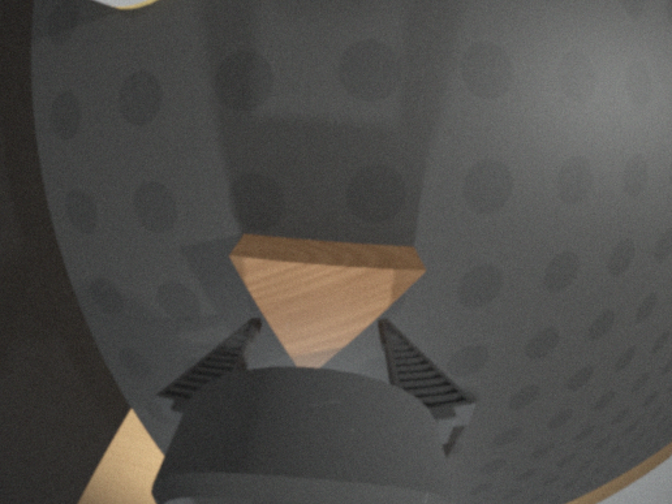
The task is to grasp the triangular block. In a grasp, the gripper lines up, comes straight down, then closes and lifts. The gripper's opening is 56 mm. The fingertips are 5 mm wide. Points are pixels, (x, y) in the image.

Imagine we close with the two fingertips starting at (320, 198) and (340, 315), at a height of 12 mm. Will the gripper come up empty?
Yes.
